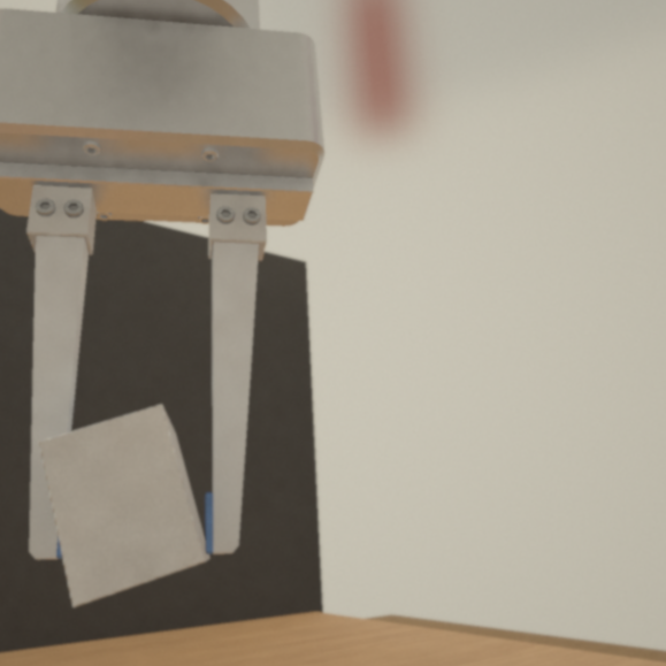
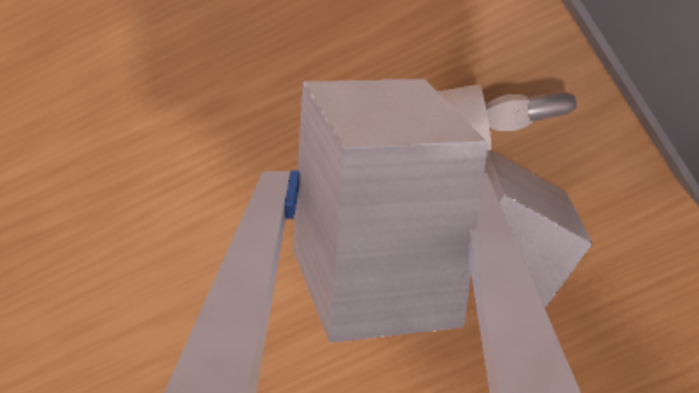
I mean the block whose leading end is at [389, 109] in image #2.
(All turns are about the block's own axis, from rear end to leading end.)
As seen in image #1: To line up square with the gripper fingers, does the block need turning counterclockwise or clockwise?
clockwise
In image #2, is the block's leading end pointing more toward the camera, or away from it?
toward
